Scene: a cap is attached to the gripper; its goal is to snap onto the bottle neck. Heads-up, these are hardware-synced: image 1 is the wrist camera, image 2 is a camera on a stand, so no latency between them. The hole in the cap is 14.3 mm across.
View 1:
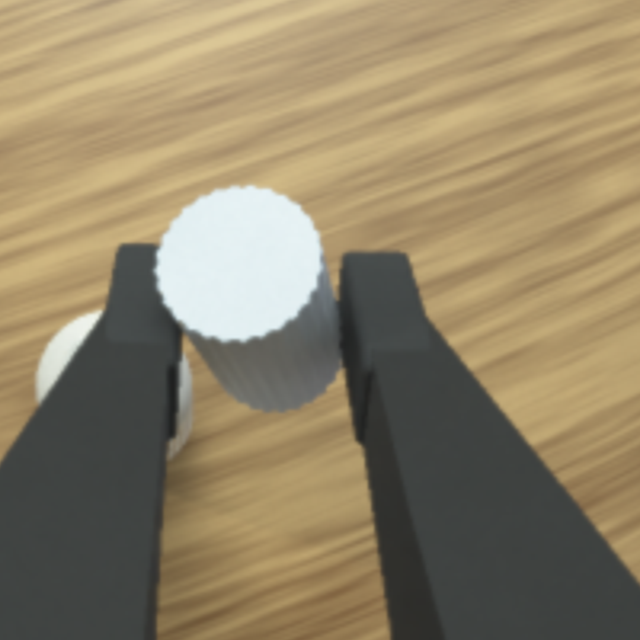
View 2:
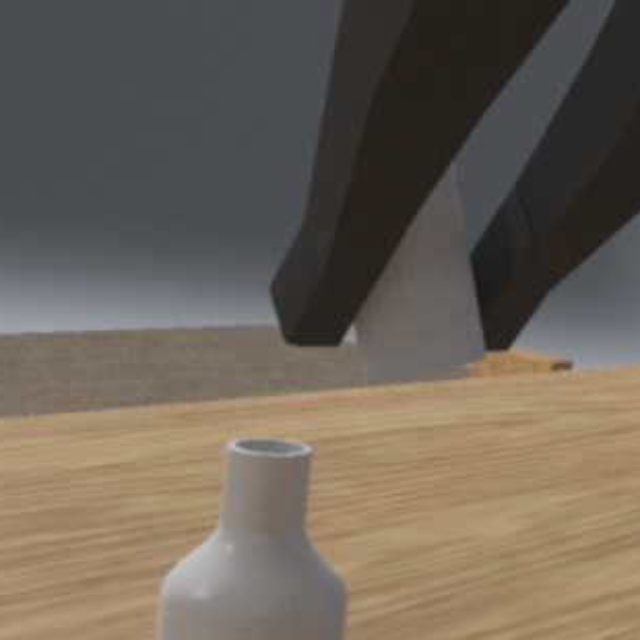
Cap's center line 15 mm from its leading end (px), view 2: [409, 275]
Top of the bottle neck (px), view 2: [270, 446]
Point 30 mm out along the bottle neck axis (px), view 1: [80, 339]
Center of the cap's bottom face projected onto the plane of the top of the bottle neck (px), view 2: [417, 440]
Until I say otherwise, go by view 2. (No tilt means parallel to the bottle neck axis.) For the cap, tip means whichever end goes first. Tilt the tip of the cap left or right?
Left
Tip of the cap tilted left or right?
Right
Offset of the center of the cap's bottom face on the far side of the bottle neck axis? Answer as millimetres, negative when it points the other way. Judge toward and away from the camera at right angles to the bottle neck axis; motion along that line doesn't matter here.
14.0
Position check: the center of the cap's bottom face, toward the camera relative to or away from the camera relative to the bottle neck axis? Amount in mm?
Away, 14.0 mm
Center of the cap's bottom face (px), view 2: [425, 367]
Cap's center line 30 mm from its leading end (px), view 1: [240, 267]
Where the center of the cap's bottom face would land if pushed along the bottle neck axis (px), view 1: [271, 358]
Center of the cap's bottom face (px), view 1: [277, 347]
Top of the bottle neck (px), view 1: [101, 370]
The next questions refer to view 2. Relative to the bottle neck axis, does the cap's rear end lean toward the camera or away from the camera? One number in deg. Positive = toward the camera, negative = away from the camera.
-3.3
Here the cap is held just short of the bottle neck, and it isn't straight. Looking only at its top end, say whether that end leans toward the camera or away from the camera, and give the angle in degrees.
Away from the camera, 3.3°
